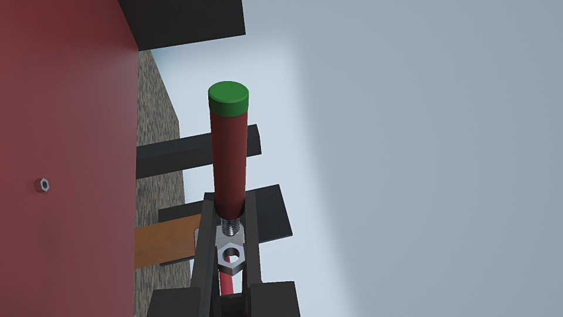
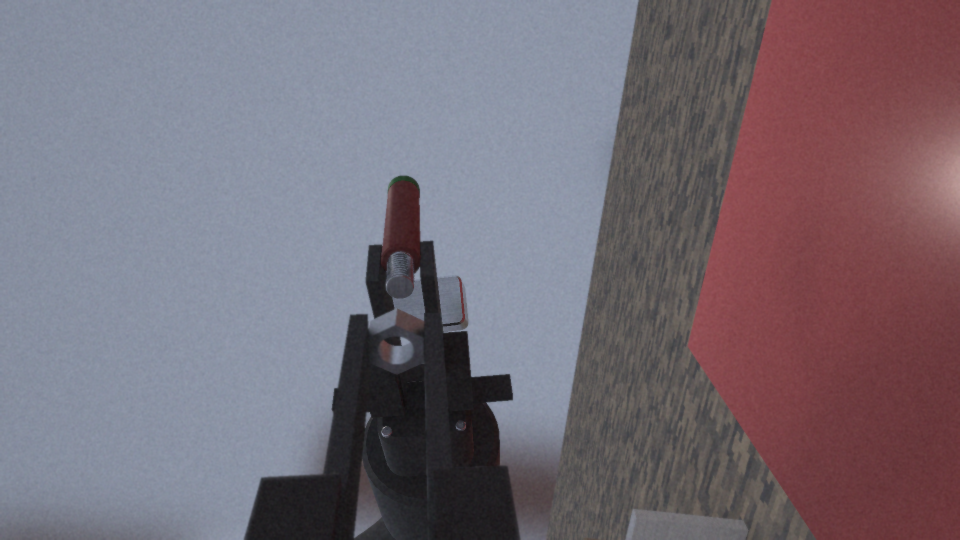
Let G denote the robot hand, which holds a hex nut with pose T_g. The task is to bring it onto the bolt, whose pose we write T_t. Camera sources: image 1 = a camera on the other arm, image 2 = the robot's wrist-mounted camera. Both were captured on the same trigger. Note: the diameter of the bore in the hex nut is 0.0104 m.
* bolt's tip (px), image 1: (230, 229)
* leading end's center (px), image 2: (397, 332)
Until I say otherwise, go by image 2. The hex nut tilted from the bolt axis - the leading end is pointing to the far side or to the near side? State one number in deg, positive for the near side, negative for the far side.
0
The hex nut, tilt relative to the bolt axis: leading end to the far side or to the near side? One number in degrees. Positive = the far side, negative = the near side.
0
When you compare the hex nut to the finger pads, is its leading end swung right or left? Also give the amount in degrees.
right, 2°
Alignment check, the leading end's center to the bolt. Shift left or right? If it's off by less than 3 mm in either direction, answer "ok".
ok
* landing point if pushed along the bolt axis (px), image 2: (399, 287)
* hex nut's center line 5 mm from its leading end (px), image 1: (231, 259)
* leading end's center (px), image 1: (231, 255)
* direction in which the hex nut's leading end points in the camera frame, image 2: [-0.06, -0.51, 0.86]
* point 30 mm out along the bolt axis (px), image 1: (231, 258)
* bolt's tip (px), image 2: (399, 287)
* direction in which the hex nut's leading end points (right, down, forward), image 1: [0.05, -0.74, -0.67]
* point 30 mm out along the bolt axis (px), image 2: (397, 341)
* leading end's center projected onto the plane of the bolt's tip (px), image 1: (230, 229)
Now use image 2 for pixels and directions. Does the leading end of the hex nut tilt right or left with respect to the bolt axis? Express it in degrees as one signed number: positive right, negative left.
+2
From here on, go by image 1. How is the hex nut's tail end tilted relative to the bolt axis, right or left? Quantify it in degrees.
right, 2°
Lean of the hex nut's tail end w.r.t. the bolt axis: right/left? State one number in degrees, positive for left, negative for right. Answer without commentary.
-2
